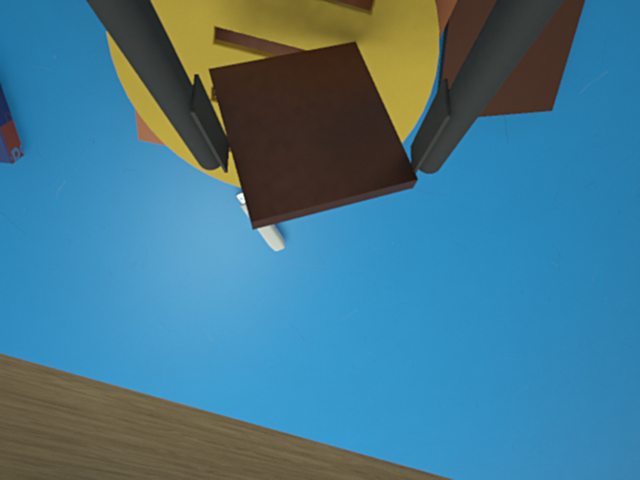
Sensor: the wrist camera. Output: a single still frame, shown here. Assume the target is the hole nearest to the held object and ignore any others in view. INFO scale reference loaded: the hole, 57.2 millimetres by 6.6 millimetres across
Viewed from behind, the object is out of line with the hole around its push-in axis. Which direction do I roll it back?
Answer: Clockwise

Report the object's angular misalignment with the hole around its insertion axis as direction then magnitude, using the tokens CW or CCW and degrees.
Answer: CCW 13.5

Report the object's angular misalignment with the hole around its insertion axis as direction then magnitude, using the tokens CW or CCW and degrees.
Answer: CCW 13.5

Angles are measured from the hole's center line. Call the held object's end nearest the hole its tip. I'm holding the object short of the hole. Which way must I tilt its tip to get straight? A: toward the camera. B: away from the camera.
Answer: B

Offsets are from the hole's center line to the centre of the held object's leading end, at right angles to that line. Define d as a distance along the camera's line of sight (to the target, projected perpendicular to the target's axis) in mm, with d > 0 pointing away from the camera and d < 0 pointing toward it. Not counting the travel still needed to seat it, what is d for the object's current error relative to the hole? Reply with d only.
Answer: -3.3

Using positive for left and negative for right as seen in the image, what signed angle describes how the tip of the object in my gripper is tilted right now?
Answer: 22.1°

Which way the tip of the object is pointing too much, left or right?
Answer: It points too much to the left.

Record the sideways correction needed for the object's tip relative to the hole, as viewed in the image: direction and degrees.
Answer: Right, 22.1°
